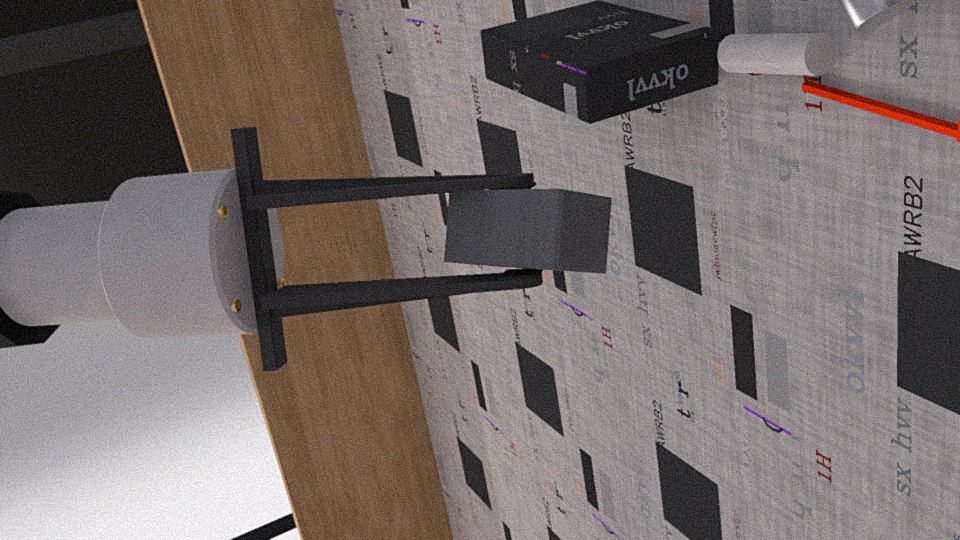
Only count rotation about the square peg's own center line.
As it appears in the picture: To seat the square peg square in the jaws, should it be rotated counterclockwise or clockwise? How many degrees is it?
14° counterclockwise
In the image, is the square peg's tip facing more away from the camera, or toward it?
toward
